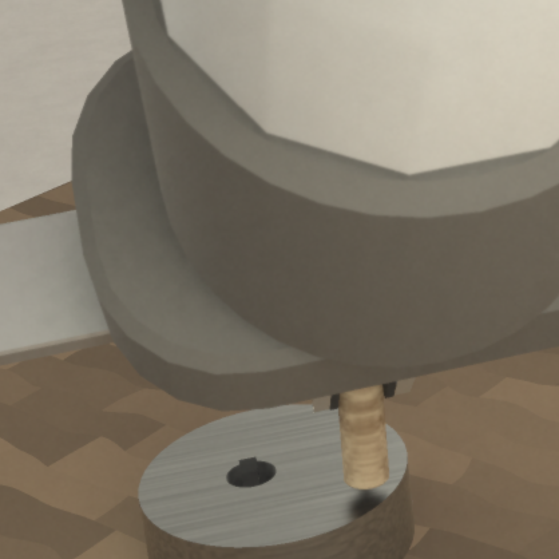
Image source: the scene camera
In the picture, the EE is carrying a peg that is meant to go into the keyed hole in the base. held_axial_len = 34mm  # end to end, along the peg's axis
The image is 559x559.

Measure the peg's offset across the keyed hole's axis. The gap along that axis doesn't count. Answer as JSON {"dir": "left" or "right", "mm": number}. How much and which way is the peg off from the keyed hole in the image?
{"dir": "right", "mm": 26}
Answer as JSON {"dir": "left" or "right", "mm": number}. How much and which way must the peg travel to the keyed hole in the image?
{"dir": "left", "mm": 26}
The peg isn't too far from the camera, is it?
No, it isn't.
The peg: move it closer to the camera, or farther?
Farther
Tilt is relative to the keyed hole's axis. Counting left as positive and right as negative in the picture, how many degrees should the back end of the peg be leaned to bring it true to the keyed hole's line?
2.2°
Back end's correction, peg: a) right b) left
b
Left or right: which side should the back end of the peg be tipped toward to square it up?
Left
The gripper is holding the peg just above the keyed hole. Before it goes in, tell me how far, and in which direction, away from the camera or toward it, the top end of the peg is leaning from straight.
5.1 degrees, away from the camera
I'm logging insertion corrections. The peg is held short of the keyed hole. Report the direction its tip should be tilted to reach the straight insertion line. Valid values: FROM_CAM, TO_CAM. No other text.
FROM_CAM
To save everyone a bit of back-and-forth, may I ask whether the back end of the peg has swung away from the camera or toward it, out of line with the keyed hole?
Away
